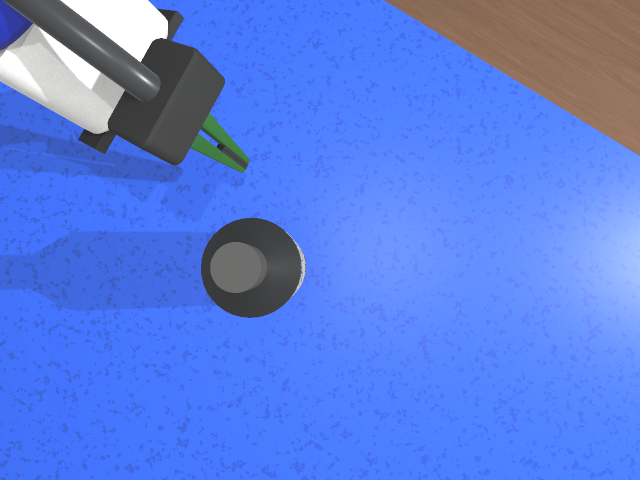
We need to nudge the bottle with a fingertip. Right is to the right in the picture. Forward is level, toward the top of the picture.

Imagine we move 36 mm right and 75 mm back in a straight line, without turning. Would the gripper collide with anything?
Yes
